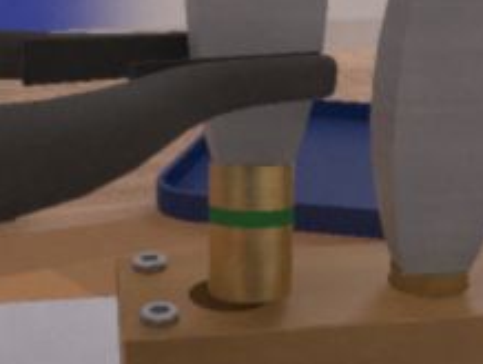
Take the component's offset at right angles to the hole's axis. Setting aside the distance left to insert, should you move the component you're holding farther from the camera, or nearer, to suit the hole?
Farther
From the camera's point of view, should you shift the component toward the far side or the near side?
The far side
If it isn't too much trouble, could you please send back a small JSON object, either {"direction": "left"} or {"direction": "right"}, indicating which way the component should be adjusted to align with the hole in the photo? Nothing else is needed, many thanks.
{"direction": "left"}
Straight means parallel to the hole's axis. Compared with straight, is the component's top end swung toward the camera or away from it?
The top end is swung away from the camera.
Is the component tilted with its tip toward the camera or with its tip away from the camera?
It's tilted 11° with its tip toward the camera.
